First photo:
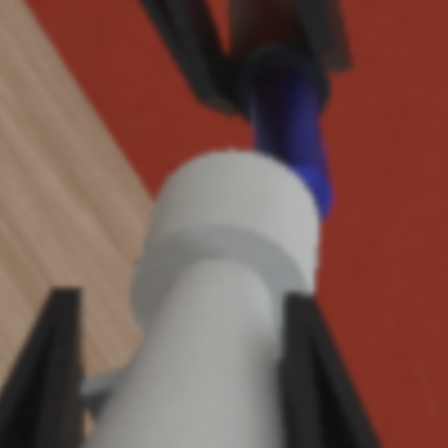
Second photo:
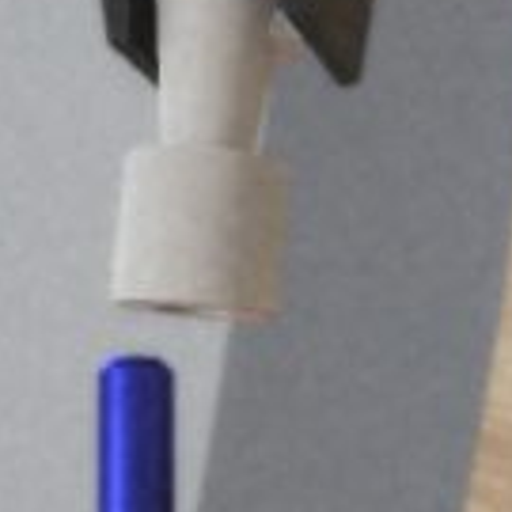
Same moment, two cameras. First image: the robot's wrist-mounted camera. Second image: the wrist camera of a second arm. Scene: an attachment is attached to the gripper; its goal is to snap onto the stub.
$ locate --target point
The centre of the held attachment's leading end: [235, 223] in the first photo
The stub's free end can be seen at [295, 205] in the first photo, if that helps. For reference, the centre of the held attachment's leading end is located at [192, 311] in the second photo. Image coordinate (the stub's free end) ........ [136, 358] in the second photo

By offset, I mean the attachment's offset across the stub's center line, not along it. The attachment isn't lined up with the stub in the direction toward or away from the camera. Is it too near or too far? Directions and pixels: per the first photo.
Too near

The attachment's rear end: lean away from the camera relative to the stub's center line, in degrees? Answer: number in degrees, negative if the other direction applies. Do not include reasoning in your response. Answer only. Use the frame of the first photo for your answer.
-1

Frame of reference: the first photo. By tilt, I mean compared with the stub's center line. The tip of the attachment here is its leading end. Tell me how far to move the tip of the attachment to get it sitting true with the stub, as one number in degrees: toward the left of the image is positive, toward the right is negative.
7°

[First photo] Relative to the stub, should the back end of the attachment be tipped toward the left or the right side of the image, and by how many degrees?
Toward the right side, 7 degrees

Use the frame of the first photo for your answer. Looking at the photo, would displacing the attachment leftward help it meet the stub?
No

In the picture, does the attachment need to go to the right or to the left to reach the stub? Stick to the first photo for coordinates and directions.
It needs to go to the right.
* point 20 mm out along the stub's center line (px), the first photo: [309, 317]
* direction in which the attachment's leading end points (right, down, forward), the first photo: [0.13, -0.28, 0.95]
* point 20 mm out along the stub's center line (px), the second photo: [136, 155]
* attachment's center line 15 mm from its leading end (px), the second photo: [207, 155]
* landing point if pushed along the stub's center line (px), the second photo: [193, 355]
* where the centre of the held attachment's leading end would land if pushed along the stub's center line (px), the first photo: [234, 203]

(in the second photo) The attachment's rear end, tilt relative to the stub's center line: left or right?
right

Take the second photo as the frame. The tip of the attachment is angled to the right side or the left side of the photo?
It is angled to the left side.
